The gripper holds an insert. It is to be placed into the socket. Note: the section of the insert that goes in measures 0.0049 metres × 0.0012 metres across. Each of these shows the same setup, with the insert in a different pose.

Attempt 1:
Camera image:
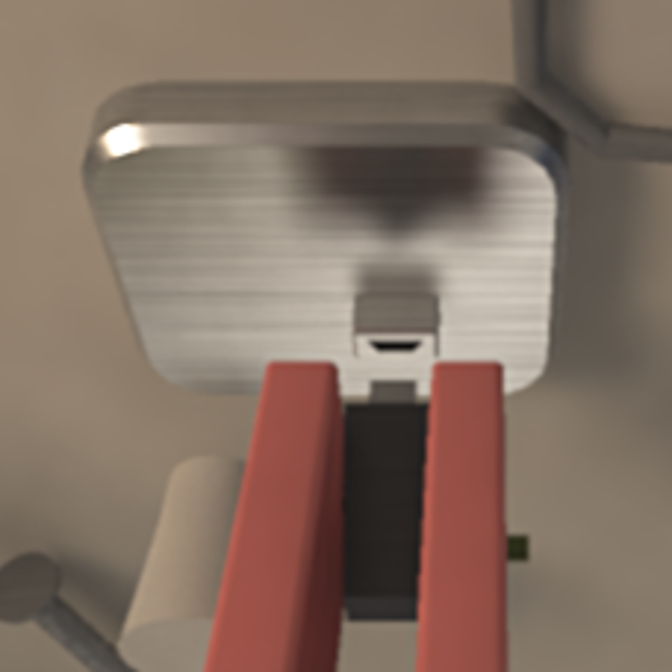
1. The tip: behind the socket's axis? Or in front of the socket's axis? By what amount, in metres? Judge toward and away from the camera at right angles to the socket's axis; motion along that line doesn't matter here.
0.0000 m
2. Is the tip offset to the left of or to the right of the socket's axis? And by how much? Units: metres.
0.0000 m
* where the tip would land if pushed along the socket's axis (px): (395,346)
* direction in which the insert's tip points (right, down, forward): [0.00, -0.84, 0.55]

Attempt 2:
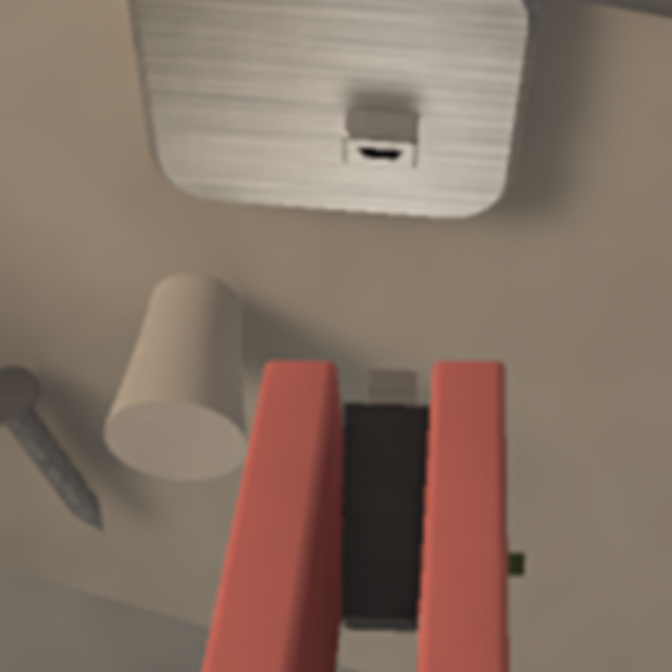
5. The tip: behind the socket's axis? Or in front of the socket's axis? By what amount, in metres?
in front, 0.0086 m
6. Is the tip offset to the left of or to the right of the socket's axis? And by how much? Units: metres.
right, 0.0029 m
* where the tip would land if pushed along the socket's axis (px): (407,102)
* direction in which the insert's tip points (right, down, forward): [0.03, -0.94, 0.34]

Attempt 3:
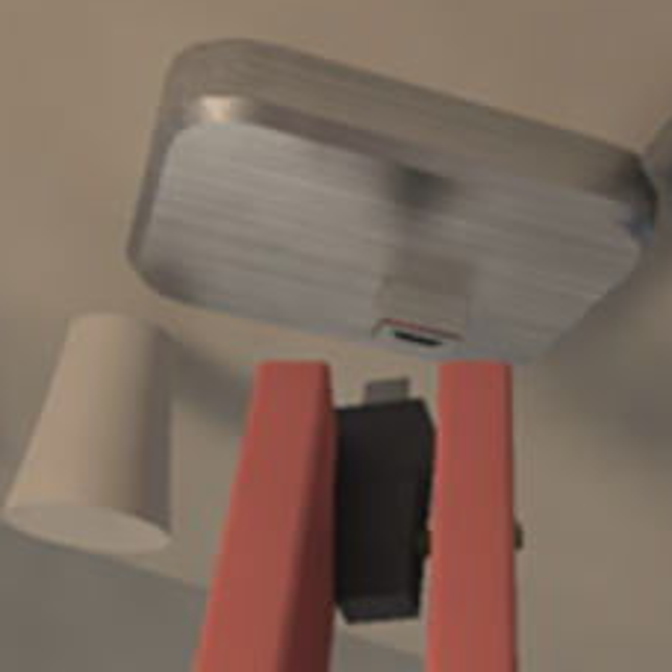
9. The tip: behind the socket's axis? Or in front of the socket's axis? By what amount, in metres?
behind, 0.0021 m
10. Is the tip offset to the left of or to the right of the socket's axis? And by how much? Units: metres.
left, 0.0025 m
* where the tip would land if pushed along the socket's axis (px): (392,344)
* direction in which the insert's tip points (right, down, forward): [0.00, -0.84, 0.55]

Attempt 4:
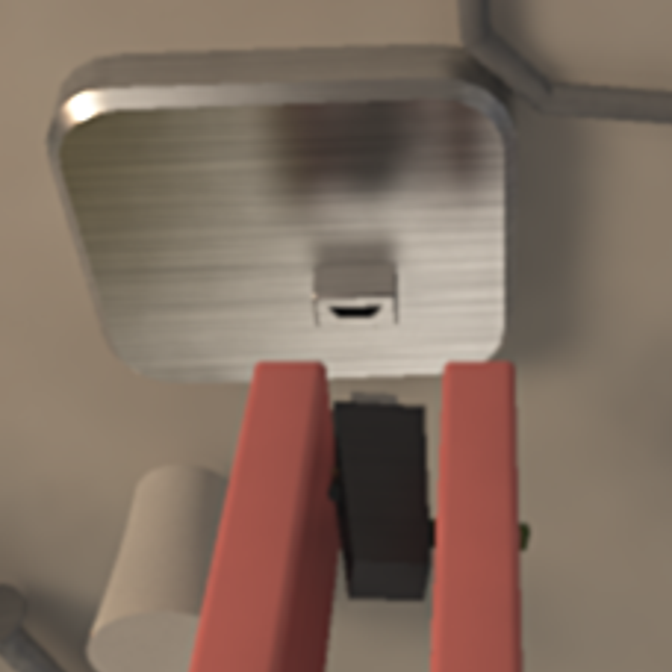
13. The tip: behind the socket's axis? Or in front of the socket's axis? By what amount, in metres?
behind, 0.0020 m
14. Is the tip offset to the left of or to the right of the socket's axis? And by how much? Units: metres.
right, 0.0019 m
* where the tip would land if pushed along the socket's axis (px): (373,325)
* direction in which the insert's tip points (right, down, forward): [-0.12, -0.68, 0.73]

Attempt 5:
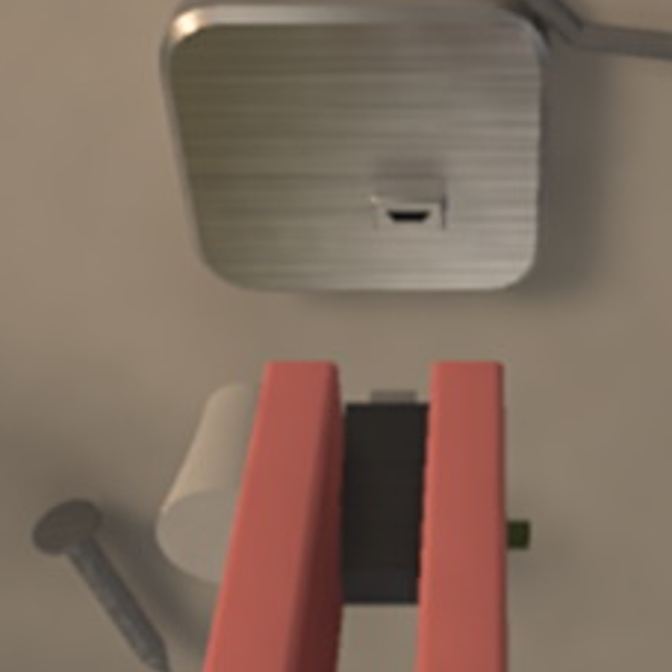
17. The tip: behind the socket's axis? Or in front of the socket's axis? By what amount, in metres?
in front, 0.0041 m
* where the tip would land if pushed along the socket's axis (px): (409,189)
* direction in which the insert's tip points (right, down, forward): [0.00, -0.71, 0.70]

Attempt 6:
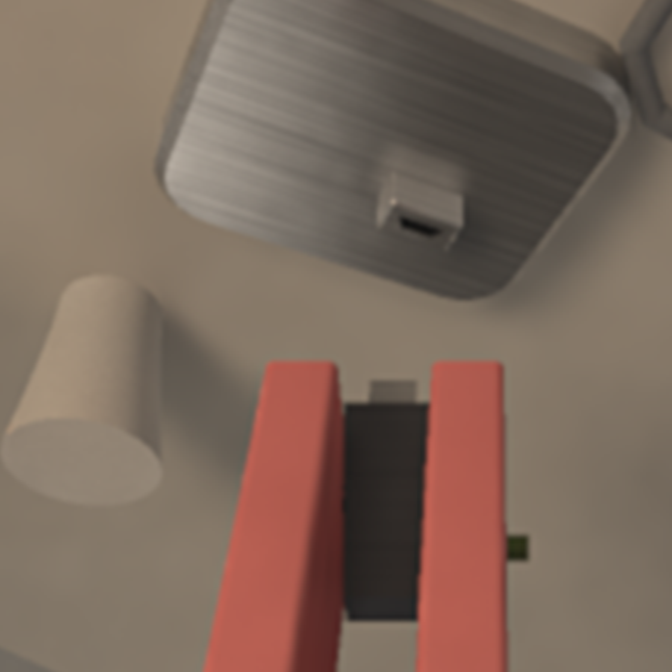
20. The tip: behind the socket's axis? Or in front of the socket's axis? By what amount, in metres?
in front, 0.0045 m
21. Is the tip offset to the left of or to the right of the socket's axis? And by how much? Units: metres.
left, 0.0021 m
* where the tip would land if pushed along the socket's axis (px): (402,200)
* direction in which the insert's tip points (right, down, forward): [0.00, -0.84, 0.55]

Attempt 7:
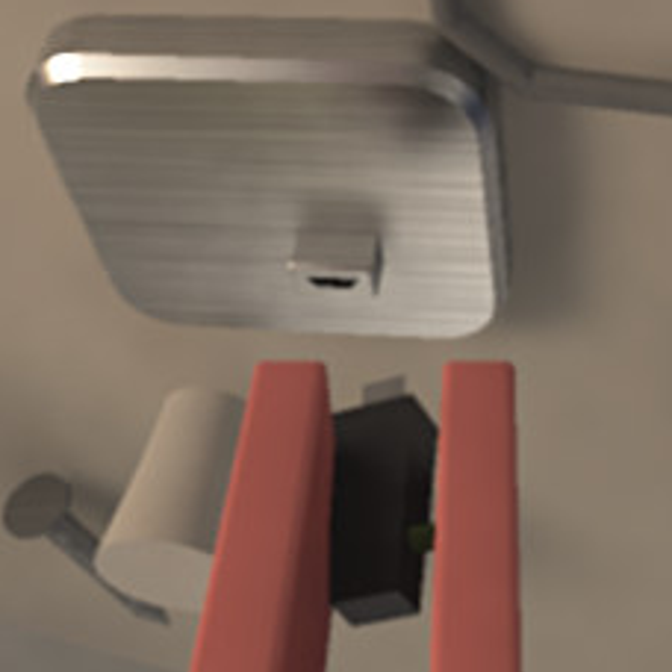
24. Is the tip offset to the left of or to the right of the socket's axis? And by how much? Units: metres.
right, 0.0077 m
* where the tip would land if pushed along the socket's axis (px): (402,297)
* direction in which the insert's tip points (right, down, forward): [0.00, -0.84, 0.55]

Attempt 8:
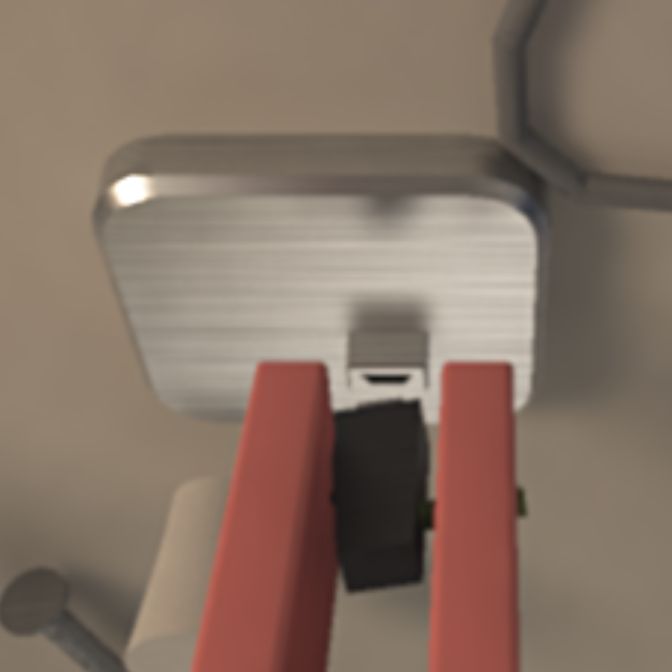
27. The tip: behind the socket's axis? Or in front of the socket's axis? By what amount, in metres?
in front, 0.0060 m
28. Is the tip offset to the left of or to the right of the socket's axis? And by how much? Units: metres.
left, 0.0005 m
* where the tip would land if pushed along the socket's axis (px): (384,345)
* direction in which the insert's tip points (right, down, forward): [-0.06, -0.60, 0.79]
